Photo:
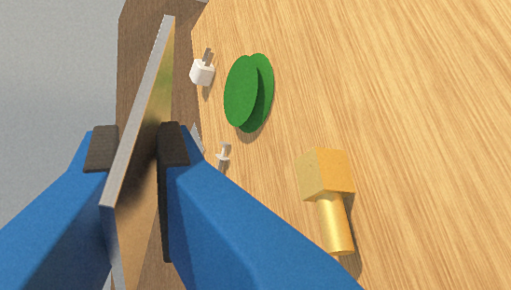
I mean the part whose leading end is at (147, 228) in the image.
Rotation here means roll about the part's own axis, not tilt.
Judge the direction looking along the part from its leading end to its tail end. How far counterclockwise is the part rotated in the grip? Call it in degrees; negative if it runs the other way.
+16.9
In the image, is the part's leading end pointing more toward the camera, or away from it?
Away
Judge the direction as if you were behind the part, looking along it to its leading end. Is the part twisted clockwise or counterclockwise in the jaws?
Clockwise
